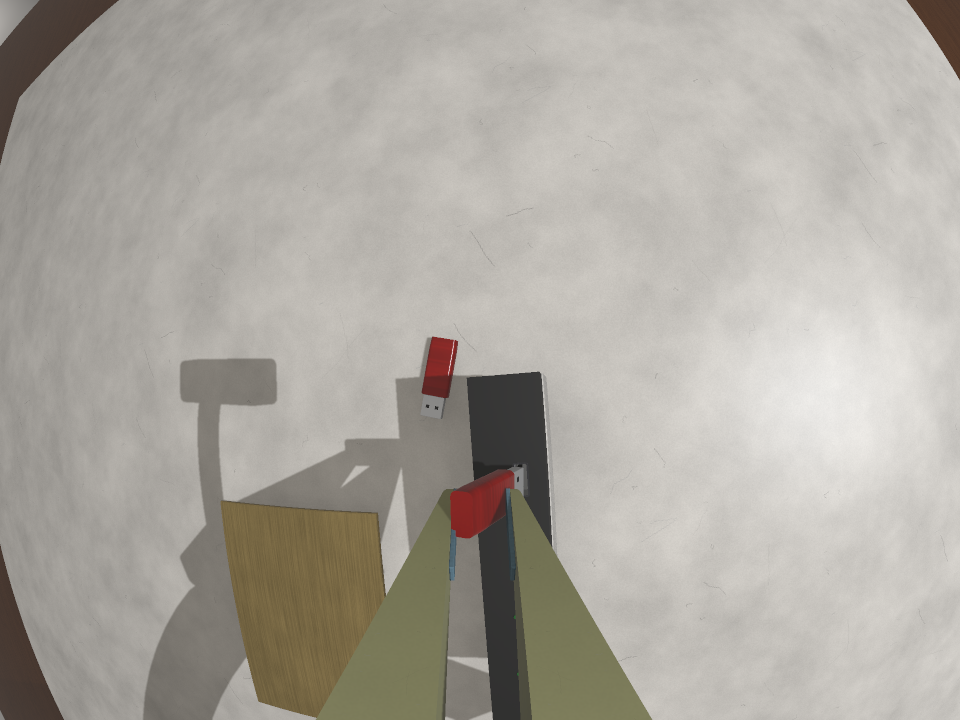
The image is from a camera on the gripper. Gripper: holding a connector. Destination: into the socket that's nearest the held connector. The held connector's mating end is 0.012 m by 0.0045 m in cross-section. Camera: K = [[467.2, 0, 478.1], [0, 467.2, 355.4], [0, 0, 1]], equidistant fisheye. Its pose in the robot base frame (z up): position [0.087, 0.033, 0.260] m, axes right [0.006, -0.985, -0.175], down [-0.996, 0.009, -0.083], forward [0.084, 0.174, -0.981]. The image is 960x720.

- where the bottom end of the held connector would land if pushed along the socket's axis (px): (519, 480)
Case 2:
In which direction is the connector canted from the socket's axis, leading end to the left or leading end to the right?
right
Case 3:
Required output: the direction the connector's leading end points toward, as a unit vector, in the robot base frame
[0.05, -0.29, -0.96]
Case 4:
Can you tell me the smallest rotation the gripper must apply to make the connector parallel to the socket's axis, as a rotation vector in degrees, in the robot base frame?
[17, 3, 0]
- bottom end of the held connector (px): (518, 482)
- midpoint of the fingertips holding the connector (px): (481, 494)
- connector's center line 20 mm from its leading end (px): (495, 495)
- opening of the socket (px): (521, 480)
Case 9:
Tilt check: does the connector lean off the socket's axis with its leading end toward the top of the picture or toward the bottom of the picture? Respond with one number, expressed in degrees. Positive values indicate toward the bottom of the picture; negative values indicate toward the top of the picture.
-3
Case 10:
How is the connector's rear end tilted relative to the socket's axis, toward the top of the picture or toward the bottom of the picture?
down
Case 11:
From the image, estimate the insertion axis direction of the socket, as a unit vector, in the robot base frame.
[0.00, 0.00, -1.00]
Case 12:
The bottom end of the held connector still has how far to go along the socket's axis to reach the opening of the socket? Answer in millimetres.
Can't tell exactly from nearly end-on: about 0 to 12 mm. A look from the side would help.
